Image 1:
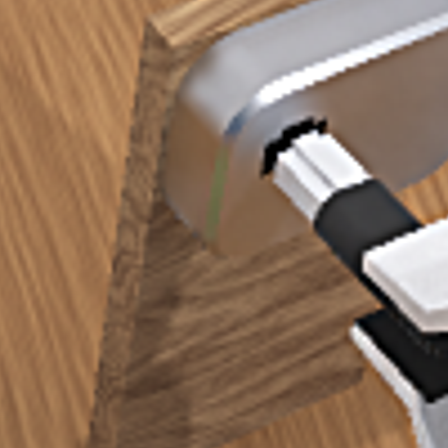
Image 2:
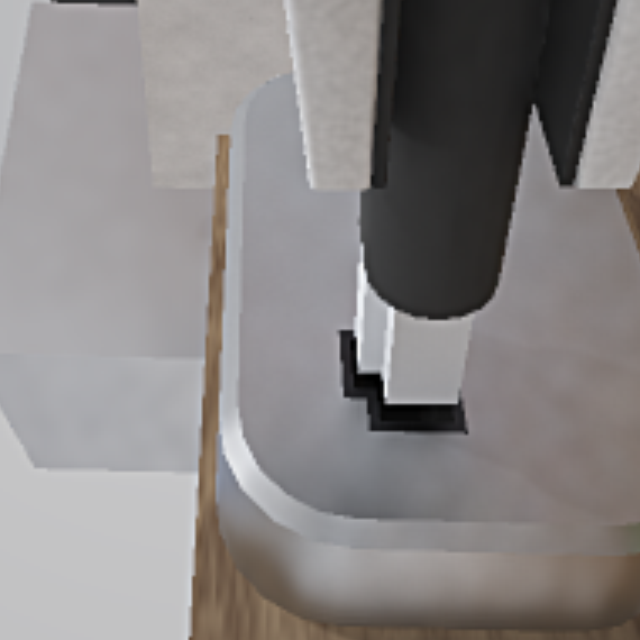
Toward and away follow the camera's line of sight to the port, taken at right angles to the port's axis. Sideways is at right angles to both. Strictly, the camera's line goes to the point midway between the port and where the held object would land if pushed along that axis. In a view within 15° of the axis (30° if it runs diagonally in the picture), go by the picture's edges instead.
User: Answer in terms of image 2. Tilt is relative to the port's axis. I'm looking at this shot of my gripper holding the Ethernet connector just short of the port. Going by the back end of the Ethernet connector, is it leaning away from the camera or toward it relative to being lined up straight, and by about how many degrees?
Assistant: Toward the camera, 2°
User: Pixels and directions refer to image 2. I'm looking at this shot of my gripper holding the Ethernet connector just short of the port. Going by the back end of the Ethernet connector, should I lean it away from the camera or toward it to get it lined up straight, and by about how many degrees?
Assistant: Away from the camera, 2°
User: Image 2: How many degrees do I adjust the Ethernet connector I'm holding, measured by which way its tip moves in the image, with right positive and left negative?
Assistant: -3°
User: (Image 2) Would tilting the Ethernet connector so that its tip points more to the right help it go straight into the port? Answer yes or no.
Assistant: no
